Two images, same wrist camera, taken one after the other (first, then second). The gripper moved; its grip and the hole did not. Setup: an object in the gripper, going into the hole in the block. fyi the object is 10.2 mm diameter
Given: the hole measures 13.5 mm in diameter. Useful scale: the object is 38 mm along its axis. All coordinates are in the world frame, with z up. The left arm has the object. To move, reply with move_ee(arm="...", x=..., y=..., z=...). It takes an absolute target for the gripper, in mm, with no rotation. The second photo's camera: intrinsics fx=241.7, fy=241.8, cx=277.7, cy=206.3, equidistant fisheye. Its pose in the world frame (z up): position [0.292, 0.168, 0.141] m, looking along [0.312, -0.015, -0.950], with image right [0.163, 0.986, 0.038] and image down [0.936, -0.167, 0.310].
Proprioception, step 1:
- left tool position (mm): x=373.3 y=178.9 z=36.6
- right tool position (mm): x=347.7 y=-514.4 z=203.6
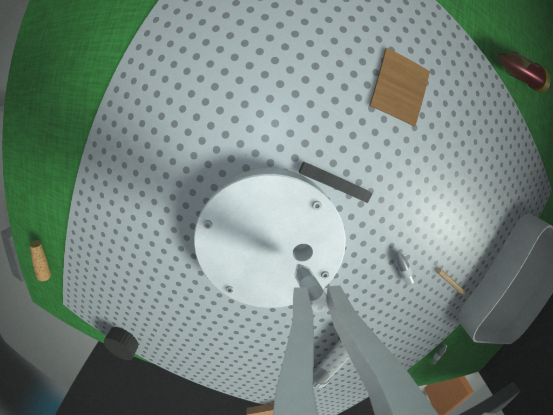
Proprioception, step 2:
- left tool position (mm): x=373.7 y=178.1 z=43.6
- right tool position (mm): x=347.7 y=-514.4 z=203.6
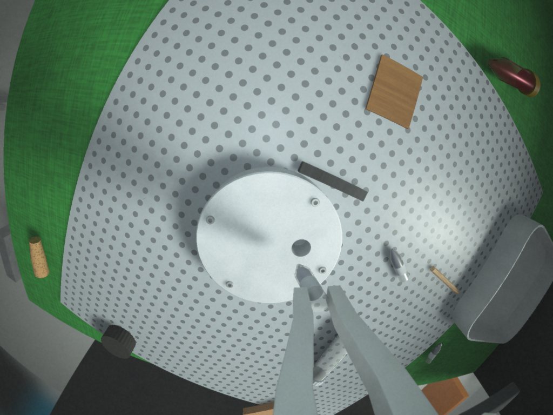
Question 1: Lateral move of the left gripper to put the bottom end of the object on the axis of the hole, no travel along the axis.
move_ee(arm="left", x=371.0, y=182.4, z=43.6)
